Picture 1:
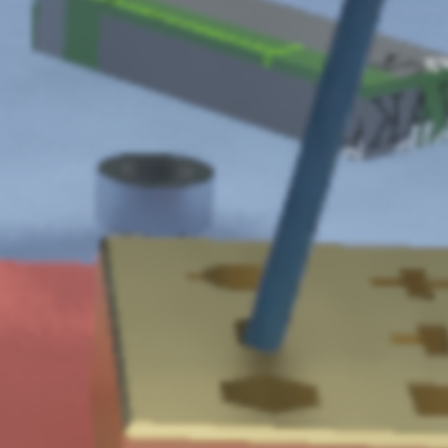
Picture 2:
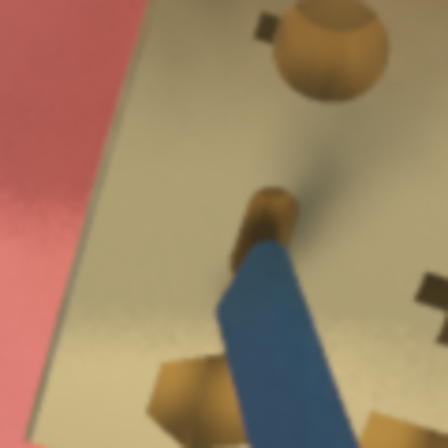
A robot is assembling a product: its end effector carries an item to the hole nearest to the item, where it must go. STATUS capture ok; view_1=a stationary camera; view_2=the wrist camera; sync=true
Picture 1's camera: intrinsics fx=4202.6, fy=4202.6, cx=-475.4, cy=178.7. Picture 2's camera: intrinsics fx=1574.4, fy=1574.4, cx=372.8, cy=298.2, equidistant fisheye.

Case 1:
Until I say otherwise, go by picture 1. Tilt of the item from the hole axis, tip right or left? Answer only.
left
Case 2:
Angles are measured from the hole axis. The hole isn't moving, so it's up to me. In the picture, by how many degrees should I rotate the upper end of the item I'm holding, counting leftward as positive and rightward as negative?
12°
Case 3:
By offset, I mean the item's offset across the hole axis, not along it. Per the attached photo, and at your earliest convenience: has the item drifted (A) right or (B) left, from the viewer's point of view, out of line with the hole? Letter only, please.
A
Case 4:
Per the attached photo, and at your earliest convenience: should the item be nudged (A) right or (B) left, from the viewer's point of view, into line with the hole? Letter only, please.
B
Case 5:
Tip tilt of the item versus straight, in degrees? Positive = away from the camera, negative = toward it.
-5°
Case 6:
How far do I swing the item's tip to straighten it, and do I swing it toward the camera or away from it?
5°, away from the camera
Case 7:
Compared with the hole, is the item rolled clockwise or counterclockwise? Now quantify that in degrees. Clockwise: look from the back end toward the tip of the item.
clockwise, 13°
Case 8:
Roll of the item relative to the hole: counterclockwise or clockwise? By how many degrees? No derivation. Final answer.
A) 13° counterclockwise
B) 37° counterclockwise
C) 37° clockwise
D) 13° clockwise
D
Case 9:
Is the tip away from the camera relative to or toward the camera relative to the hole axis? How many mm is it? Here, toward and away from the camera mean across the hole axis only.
toward, 5 mm
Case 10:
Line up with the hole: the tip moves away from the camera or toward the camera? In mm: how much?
away, 5 mm
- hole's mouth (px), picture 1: (256, 333)
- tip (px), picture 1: (263, 340)
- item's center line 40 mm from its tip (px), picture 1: (350, 48)
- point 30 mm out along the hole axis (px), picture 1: (270, 115)
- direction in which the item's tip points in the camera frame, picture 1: [-0.23, 0.94, 0.25]
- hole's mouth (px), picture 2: (264, 236)
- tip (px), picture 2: (252, 286)
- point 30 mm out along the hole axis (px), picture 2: (235, 385)
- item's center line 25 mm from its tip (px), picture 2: (290, 410)
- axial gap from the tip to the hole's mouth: 1 mm
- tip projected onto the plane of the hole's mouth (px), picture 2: (253, 281)
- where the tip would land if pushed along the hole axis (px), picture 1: (263, 348)
